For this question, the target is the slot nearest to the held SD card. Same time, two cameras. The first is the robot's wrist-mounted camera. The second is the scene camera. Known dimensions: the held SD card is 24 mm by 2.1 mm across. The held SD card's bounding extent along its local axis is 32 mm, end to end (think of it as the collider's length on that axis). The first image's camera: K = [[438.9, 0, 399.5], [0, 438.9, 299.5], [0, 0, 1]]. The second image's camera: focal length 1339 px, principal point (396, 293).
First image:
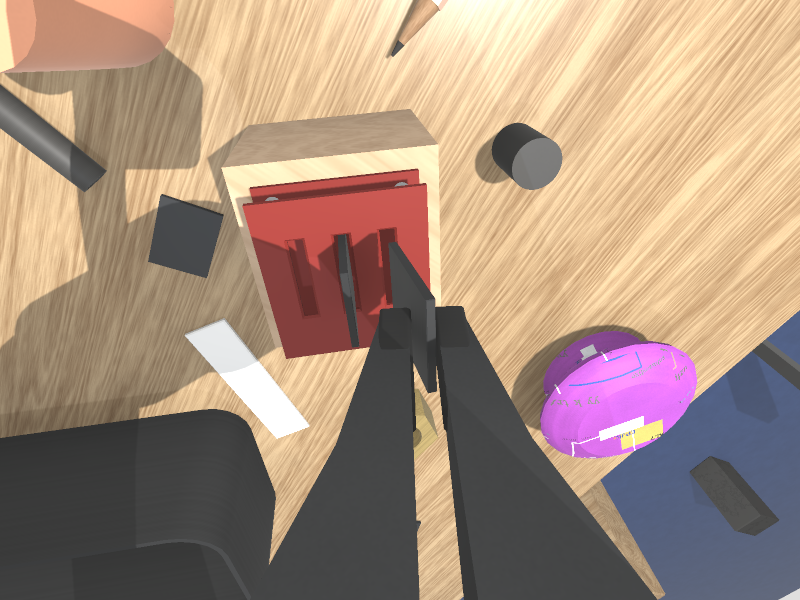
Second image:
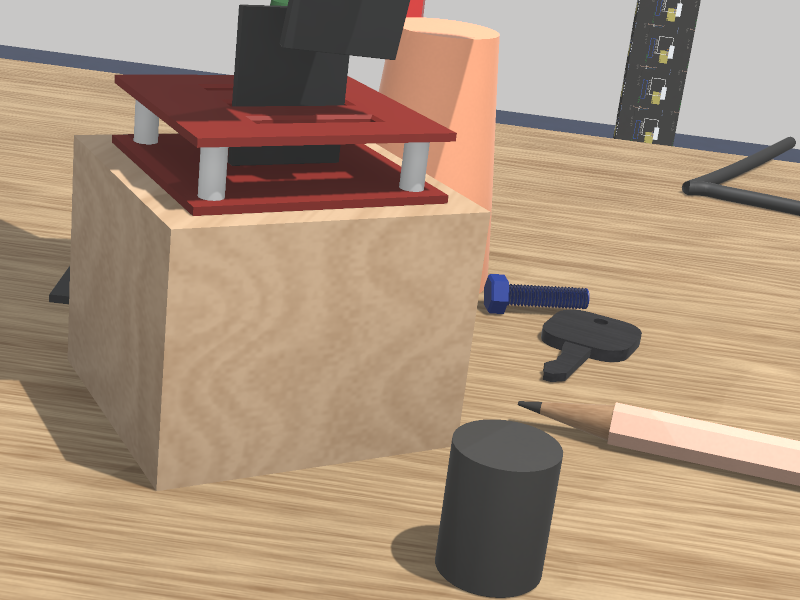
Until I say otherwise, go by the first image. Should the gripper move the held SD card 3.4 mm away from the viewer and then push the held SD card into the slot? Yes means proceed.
No. Tilt the held SD card's back end 8° to the left and 4° away from the viewer, pivoting on its leading end. Then make that move, and slide it straight in.
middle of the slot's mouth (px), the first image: (390, 269)
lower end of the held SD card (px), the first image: (394, 283)
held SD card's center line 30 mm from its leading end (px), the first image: (428, 344)
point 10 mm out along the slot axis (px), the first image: (394, 287)
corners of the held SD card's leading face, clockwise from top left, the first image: (388, 242), (396, 241), (400, 319), (393, 321)
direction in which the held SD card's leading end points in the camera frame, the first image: [-0.25, -0.47, 0.85]
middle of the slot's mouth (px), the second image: (316, 119)
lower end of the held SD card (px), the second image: (338, 52)
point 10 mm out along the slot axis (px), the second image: (321, 68)
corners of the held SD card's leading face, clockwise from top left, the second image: (279, 44), (390, 57), (395, 60), (283, 48)
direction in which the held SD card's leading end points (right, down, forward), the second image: [-0.24, 0.88, 0.41]
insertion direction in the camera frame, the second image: [-0.11, 0.93, 0.35]
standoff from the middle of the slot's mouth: 13.0 mm
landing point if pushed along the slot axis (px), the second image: (331, 118)
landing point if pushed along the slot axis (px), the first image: (389, 260)
